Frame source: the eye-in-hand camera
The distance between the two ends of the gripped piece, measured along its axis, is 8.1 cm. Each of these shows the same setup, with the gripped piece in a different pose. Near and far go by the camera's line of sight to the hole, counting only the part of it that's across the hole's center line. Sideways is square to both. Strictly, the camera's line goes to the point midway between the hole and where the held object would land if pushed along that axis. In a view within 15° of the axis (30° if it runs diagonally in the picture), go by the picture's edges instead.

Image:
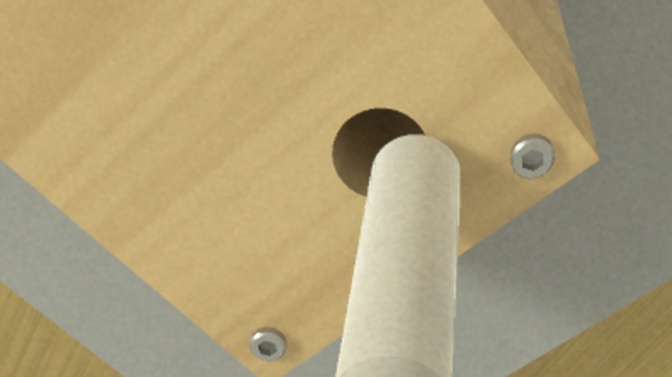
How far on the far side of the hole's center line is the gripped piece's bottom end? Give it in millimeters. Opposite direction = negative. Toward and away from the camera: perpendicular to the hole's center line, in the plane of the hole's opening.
2.0
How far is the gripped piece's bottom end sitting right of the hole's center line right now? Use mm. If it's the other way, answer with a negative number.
4.1
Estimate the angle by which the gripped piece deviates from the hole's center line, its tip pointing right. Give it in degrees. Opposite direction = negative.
3
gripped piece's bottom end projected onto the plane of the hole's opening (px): (416, 171)

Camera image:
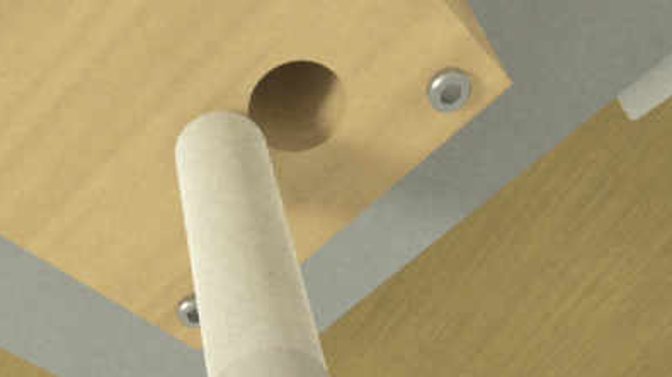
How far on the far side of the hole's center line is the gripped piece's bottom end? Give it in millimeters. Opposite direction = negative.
2.1
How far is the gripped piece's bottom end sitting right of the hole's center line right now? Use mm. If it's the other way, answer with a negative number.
-9.5
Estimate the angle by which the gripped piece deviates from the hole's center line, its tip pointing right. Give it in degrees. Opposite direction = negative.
0
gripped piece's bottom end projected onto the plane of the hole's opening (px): (220, 147)

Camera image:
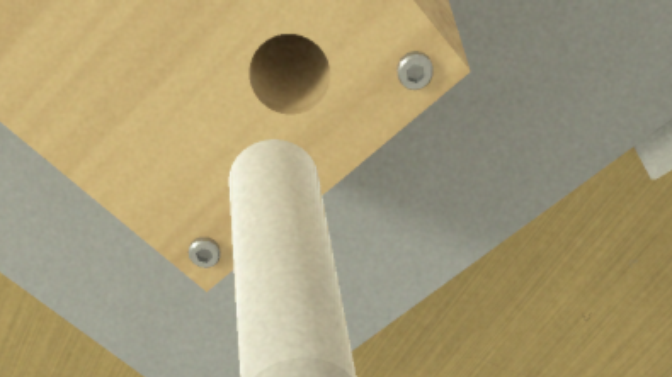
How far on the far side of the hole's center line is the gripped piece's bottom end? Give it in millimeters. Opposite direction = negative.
-0.7
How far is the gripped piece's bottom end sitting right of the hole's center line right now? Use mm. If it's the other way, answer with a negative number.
-2.0
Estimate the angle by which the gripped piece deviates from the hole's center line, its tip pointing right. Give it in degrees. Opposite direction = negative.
-4
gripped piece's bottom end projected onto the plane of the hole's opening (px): (274, 70)

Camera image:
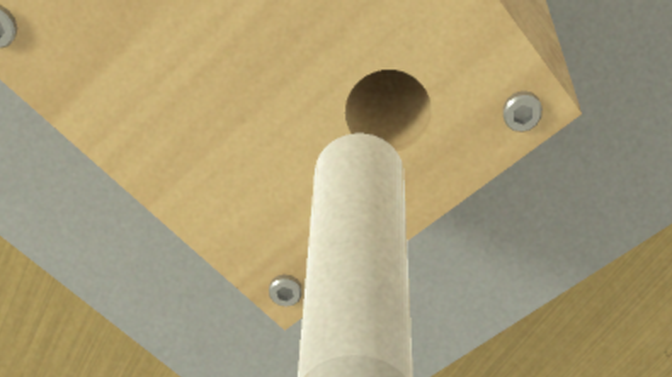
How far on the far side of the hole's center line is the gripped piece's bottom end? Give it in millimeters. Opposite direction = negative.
-1.3
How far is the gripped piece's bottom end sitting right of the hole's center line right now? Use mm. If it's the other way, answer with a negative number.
-3.5
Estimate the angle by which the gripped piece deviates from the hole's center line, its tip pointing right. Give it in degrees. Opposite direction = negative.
0
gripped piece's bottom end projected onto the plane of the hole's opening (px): (360, 102)

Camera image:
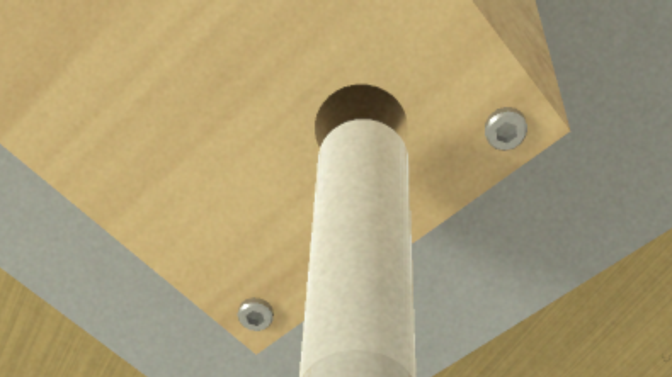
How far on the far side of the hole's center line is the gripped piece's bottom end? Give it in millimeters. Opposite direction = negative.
-0.2
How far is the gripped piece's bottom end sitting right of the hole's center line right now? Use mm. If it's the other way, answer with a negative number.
0.3
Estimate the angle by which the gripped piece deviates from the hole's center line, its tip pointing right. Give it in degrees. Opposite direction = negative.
0
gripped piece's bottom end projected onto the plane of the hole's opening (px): (363, 127)

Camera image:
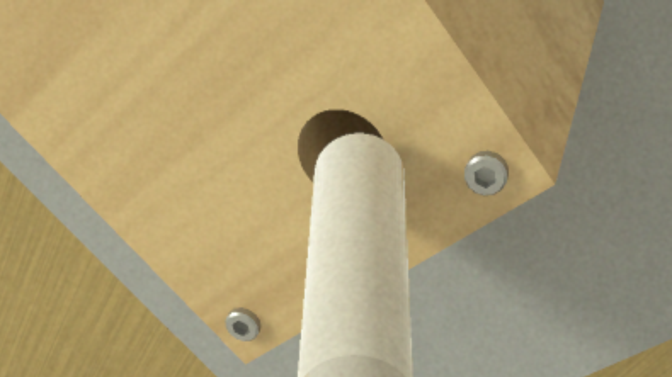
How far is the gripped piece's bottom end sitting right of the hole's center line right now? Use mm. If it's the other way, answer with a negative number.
2.6
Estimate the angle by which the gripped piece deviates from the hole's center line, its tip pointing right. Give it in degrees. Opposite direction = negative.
-13
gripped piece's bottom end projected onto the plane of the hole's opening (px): (364, 161)

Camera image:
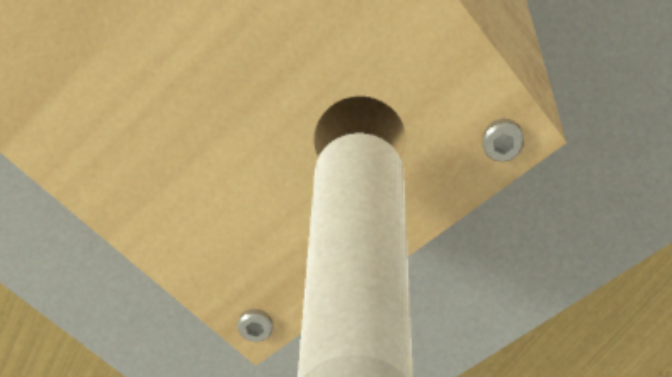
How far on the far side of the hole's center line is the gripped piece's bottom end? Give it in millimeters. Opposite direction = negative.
0.0
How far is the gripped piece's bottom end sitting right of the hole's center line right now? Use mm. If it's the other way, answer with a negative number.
0.0
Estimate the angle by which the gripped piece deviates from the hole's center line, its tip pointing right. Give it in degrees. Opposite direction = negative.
0
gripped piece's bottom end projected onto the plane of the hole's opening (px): (360, 141)

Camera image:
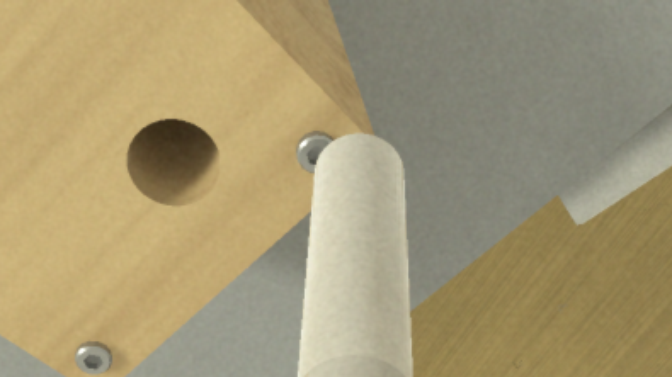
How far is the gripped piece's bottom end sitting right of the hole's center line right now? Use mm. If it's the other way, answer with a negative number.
21.3
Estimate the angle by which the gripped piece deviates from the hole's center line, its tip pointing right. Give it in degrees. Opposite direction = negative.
9
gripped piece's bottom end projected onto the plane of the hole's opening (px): (350, 141)
